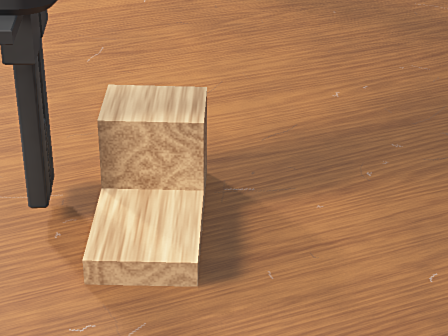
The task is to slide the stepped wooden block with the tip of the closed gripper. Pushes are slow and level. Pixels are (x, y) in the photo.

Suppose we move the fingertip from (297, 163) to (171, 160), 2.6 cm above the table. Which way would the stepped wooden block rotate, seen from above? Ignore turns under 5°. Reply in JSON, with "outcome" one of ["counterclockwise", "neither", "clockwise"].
{"outcome": "neither"}
